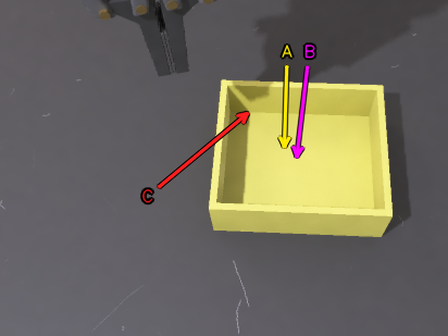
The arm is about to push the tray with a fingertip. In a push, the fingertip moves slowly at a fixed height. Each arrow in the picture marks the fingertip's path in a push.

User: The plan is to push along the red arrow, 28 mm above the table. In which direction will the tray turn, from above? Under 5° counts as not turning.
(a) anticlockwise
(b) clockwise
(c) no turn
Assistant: b
